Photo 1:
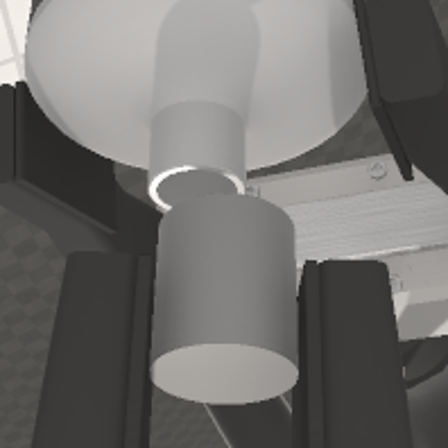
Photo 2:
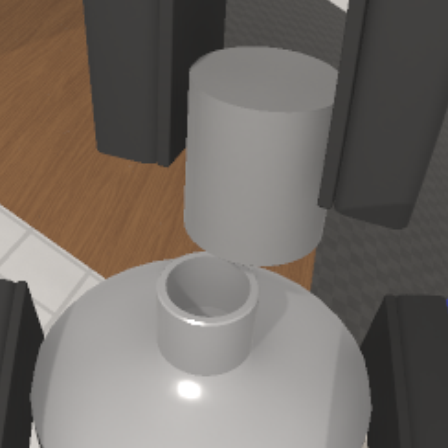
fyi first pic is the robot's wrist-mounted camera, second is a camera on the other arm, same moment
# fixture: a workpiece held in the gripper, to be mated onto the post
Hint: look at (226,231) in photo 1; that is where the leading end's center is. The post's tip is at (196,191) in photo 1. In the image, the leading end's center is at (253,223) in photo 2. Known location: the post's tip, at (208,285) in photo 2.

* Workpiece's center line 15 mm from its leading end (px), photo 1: (225,324)
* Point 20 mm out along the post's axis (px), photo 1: (195,310)
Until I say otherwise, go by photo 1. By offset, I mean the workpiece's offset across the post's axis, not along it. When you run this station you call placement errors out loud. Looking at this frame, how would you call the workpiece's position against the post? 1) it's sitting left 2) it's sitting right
2
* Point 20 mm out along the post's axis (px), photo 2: (214,176)
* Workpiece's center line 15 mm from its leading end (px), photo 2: (263,130)
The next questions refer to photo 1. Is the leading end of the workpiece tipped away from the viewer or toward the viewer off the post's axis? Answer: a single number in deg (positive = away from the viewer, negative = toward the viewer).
+4.5
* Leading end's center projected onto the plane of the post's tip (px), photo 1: (226,174)
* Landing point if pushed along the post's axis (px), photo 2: (247,272)
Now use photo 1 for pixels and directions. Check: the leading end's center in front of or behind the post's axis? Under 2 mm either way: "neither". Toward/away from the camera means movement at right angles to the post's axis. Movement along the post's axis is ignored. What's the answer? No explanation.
In front
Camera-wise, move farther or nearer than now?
Farther
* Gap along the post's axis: 9.7 mm
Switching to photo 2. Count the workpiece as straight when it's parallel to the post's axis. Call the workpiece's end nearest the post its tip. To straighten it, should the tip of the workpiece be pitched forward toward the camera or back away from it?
The tip should be pitched back away from the camera.
